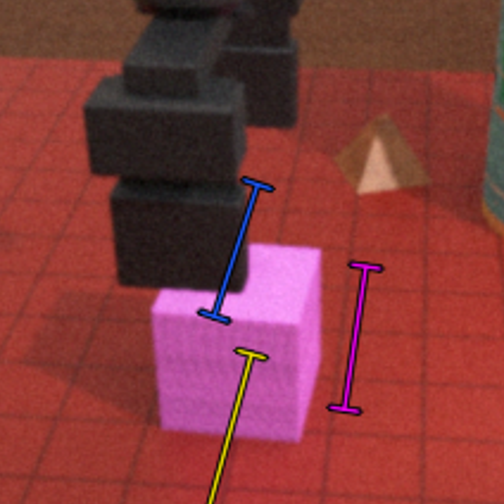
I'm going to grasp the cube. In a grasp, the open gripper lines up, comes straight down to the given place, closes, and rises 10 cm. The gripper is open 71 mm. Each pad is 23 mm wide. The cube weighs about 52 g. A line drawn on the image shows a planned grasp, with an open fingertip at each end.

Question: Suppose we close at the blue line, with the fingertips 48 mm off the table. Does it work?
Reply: No
